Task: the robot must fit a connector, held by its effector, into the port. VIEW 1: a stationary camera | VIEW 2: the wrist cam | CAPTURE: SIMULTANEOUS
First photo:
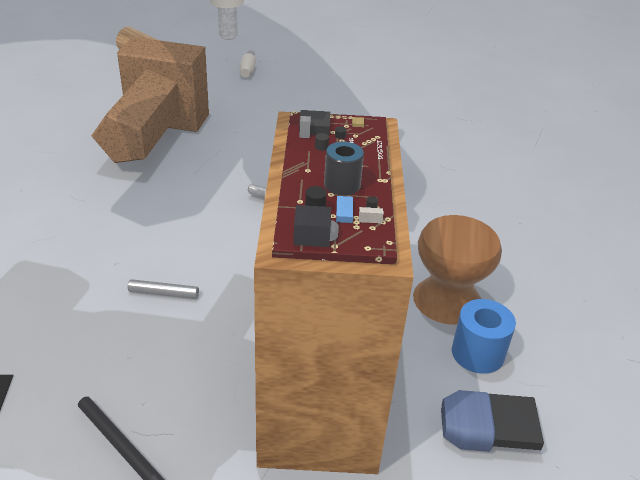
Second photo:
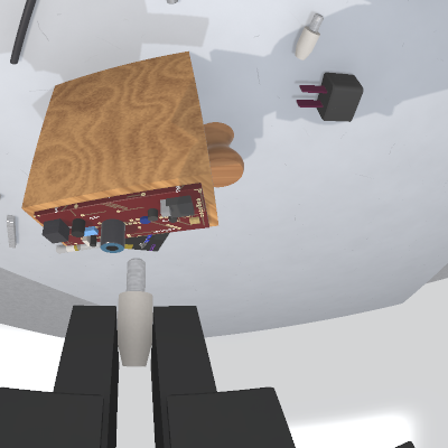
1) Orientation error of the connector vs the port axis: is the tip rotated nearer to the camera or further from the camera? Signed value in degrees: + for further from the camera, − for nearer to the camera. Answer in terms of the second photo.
0

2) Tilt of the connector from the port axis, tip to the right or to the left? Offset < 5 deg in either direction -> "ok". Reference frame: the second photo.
ok

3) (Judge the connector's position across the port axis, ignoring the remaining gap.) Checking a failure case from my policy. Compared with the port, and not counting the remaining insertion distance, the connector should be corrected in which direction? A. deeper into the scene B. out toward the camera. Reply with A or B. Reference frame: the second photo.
A

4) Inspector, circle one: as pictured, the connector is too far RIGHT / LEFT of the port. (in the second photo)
Right

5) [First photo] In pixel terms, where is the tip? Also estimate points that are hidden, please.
(228, 37)

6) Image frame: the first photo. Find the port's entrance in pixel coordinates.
(345, 151)

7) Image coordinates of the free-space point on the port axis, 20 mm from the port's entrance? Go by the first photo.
(350, 90)

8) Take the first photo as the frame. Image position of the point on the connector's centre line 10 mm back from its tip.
(227, 4)

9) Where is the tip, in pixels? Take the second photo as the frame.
(136, 260)

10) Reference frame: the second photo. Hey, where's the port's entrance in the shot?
(112, 248)

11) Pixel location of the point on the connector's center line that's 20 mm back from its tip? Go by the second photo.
(135, 326)

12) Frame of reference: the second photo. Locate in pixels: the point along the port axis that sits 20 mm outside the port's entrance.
(110, 290)

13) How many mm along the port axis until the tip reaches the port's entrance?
23.1 mm

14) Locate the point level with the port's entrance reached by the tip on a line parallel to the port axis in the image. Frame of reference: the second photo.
(137, 196)

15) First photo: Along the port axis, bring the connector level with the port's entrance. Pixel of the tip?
(230, 106)

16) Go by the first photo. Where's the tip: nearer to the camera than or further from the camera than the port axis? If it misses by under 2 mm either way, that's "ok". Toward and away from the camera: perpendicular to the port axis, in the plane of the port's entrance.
further

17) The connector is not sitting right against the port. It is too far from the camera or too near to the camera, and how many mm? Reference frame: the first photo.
Too far from the camera, by 25.1 mm.
